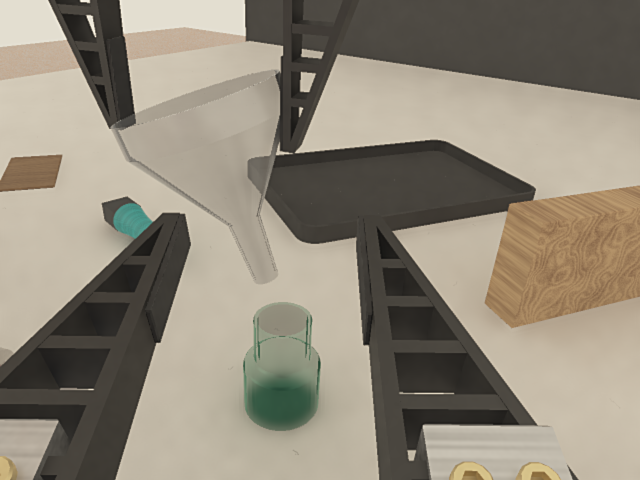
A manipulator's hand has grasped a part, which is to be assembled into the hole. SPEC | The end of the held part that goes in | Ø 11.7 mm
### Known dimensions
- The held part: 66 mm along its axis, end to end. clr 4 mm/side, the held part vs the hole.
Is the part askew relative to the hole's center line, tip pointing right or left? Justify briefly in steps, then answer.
Tip at (266, 277)
50 mm back along its center line: (215, 147)
If it were straight, that would be at (265, 144)
The difference has a component of 51.3 px left
At about 3.16 px/mm, that's 51.3 / 3.16 = 16.2 mm
Its top leans asin(16.2 / 50) = 19° that way, so its tip points right
Answer: right
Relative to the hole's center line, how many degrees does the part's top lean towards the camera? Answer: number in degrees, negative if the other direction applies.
-6
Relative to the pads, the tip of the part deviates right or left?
right
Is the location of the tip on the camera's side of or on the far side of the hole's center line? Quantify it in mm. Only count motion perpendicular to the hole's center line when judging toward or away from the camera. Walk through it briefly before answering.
Tip at (266, 277), hole at (282, 319)
Gap along the axis ≈ 20.8 mm
Pushed straight in, it lands at (266, 322)
Its miss has a component of 3.2 px towards the camera
Scale that way ≈ 1.62 px/mm
Offset = 3.2 / 1.62 = 2.0 mm
Answer: 2.0 mm to the camera's side
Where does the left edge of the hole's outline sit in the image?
(257, 319)
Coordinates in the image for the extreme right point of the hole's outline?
(308, 319)
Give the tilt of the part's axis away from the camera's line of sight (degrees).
64
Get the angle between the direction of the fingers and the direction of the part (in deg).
20
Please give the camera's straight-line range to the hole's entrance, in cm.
20.1 cm
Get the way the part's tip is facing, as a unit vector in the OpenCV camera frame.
[0.28, 0.87, 0.41]
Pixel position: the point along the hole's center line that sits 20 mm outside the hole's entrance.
(283, 276)
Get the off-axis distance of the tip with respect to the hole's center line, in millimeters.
6.6
